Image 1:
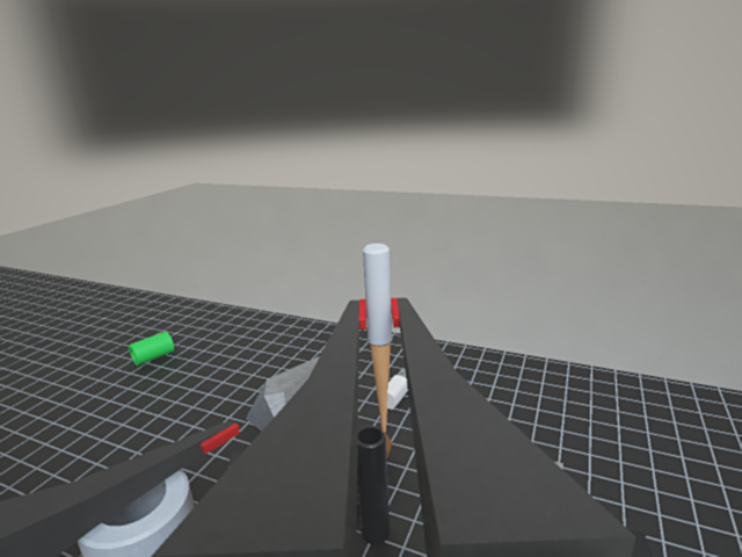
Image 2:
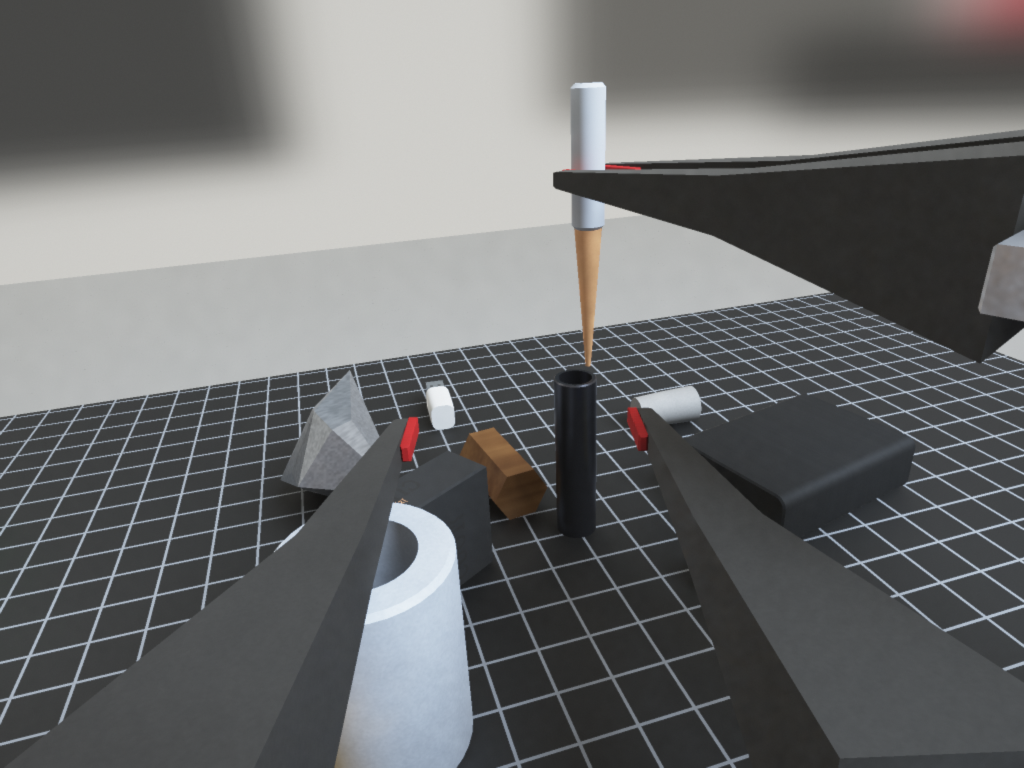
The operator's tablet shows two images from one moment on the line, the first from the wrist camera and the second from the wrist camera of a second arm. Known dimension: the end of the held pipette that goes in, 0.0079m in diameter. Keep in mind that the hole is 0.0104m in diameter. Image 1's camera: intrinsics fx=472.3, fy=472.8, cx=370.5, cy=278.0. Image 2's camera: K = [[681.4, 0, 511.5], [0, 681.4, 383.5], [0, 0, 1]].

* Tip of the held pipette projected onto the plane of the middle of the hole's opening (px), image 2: (588, 371)
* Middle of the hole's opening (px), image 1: (369, 435)
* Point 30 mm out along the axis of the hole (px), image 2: (574, 282)
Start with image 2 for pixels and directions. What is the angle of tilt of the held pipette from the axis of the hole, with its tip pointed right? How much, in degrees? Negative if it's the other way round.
0
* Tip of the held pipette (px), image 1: (384, 430)
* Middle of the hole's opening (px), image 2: (575, 377)
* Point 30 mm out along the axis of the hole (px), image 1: (366, 374)
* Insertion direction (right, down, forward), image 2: [0.05, 0.91, 0.41]
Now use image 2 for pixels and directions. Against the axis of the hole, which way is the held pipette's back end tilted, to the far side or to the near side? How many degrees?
0°
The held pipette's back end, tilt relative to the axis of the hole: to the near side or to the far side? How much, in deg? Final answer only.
0°
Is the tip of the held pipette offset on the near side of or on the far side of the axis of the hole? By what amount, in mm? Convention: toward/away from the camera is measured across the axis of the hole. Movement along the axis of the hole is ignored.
Far side, 5 mm
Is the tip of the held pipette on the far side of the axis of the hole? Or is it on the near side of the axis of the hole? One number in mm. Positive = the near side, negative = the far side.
-5
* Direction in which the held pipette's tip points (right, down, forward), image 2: [0.05, 0.91, 0.41]
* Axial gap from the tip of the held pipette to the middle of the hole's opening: 2 mm
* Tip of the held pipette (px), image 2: (588, 365)
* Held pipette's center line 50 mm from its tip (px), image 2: (588, 201)
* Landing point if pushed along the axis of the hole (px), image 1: (384, 434)
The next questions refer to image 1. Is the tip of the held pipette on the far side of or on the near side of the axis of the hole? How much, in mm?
0 mm
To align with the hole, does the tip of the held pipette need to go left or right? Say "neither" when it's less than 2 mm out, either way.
Left
